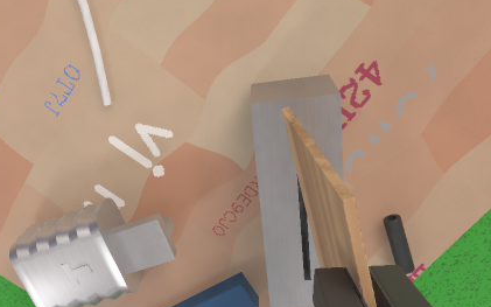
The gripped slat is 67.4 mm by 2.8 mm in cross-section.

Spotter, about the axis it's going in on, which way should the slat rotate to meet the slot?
Clockwise
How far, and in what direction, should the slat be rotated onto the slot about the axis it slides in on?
9 degrees clockwise
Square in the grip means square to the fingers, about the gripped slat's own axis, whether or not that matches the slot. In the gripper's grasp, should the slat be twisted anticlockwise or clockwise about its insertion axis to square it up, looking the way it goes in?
Clockwise
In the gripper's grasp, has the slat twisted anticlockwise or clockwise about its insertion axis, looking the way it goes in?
Anticlockwise
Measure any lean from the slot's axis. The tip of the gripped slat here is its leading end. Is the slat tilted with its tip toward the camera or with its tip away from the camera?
It's tilted 2° with its tip toward the camera.
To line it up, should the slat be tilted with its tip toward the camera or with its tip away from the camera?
Tilt it 2° with its tip away from the camera.
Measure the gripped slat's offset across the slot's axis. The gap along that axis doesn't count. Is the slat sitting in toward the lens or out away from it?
in
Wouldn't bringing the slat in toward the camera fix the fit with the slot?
No
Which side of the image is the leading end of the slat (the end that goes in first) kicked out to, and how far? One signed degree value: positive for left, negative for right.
7°
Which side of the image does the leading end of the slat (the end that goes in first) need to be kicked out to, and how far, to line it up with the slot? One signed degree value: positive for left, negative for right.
-7°
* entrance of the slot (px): (303, 213)
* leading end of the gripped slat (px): (304, 190)
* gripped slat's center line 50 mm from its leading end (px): (339, 253)
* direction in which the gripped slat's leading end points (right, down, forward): [0.00, -0.42, 0.91]
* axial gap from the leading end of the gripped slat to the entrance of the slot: 24.8 mm
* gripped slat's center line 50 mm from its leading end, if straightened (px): (317, 251)
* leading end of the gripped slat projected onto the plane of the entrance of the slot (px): (300, 168)
